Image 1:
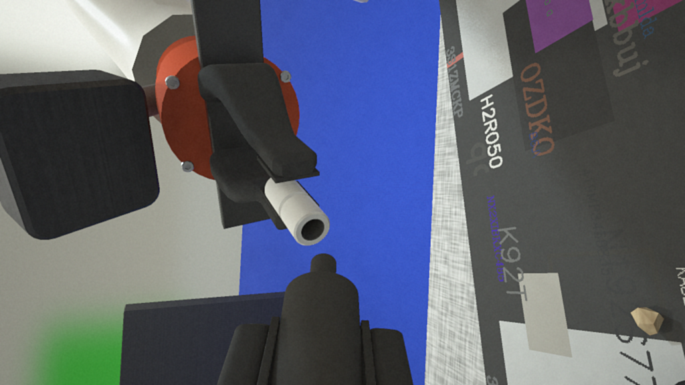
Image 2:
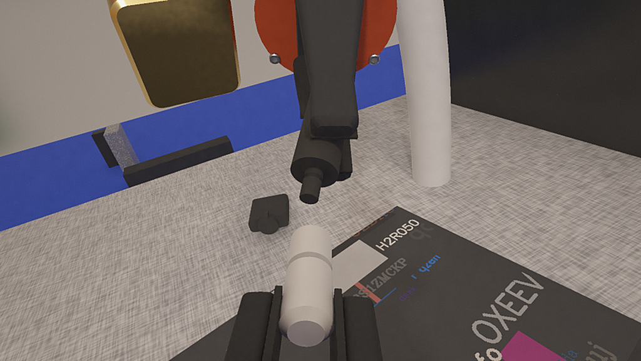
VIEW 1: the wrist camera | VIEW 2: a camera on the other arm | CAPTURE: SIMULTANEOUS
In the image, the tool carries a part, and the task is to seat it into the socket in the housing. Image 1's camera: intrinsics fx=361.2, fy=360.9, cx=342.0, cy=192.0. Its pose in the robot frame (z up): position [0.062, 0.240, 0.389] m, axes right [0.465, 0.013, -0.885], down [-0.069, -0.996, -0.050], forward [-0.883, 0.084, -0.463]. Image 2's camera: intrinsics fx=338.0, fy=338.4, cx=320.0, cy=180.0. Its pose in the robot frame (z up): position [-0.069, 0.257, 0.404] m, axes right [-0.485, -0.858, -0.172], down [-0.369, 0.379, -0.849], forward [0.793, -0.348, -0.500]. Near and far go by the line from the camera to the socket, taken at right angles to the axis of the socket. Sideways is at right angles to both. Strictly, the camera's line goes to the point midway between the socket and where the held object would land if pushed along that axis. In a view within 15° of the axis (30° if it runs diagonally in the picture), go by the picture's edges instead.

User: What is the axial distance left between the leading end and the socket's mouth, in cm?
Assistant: 1.3 cm
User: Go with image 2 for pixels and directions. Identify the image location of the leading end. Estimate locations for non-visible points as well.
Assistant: (308, 199)
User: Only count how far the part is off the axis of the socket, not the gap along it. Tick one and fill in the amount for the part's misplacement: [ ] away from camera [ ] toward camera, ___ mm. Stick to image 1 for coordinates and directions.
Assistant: Toward camera, 3 mm
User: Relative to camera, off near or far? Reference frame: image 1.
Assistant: Near
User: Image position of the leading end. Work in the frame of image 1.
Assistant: (323, 262)
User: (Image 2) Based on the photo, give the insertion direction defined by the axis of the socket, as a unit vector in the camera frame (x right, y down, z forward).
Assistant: [-0.01, 0.45, -0.89]
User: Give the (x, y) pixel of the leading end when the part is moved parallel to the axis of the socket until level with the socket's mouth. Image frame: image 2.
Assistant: (306, 228)
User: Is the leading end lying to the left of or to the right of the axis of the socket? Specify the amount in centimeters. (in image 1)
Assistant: left, 0.2 cm
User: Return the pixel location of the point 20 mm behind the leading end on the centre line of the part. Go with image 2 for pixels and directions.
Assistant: (320, 141)
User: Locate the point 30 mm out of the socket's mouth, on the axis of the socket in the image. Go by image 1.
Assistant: (386, 324)
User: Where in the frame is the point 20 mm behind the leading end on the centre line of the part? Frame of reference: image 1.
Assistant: (318, 360)
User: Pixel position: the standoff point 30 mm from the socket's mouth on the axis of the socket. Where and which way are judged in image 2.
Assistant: (314, 179)
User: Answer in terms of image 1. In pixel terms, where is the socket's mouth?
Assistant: (312, 229)
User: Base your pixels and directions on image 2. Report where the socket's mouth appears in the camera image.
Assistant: (311, 240)
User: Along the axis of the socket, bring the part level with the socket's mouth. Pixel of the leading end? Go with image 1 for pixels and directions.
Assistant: (299, 228)
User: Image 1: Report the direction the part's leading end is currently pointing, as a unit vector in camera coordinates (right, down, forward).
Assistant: [0.00, -0.57, 0.82]
